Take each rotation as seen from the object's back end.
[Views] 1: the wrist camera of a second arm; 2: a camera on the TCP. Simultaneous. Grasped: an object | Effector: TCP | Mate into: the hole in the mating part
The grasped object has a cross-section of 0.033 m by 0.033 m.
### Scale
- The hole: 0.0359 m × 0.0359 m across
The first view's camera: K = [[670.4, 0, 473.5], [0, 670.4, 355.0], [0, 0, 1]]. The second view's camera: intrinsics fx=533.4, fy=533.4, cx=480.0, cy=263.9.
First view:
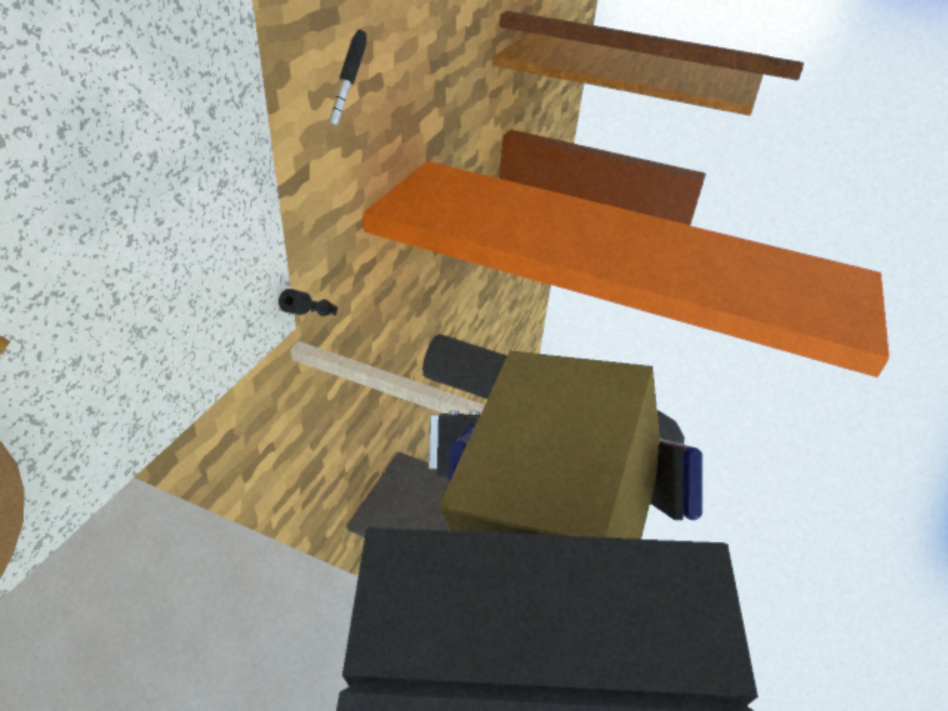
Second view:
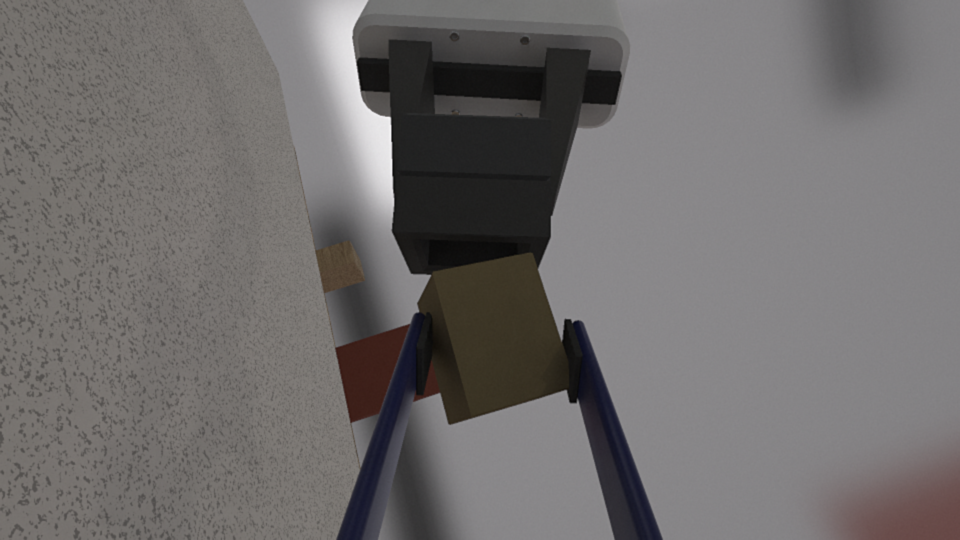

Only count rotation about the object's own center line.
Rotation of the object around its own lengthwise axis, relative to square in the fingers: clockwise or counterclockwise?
clockwise
